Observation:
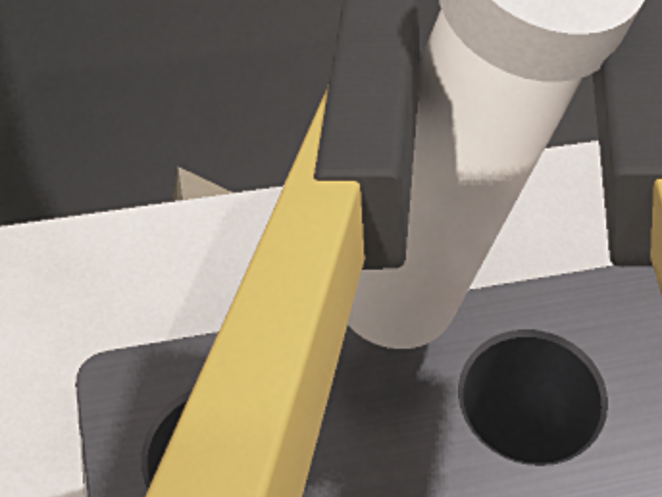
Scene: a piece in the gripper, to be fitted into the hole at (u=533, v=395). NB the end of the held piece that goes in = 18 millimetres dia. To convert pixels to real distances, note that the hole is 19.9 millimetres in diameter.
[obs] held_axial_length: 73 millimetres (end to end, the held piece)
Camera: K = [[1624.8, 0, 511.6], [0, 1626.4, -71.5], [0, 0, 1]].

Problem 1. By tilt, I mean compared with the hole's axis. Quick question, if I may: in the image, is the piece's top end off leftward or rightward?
It is off 9° rightward.
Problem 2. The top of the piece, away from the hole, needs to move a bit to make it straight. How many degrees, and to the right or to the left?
9° to the left
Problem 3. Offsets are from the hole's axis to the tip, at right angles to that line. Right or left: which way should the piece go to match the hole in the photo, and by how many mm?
Right, 22.3 mm
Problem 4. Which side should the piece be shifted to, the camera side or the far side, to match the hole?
The camera side, 4.4 mm.
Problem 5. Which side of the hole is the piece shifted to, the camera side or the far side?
The far side, 4.4 mm.
